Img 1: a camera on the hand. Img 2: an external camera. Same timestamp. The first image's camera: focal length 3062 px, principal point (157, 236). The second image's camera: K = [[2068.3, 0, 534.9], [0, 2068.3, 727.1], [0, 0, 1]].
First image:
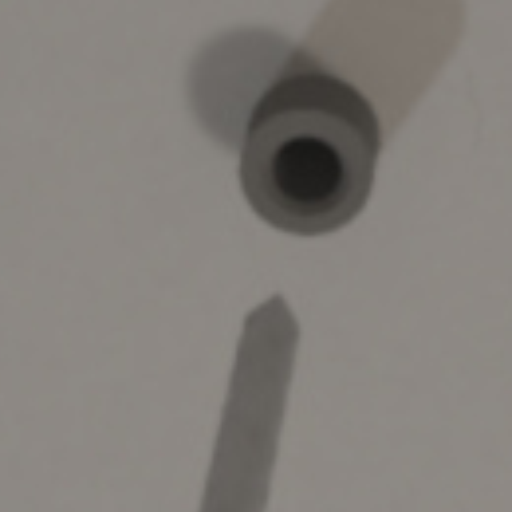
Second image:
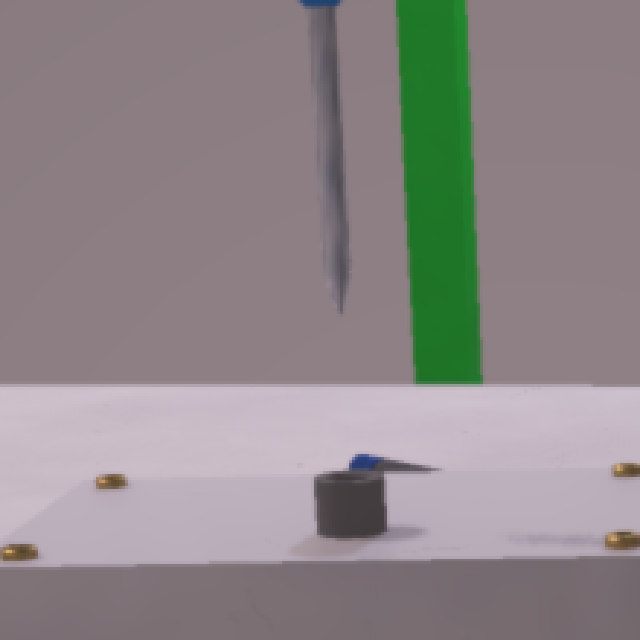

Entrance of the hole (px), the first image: (306, 173)
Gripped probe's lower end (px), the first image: (278, 297)
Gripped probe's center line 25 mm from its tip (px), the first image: (239, 480)
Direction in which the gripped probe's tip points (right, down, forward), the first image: [0.12, -0.37, 0.92]
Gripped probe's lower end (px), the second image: (340, 315)
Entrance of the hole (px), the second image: (349, 476)
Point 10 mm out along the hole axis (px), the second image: (344, 398)
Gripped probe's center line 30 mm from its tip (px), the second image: (324, 63)
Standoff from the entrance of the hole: 20 mm
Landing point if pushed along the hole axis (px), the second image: (349, 475)
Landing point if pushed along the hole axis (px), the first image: (303, 178)
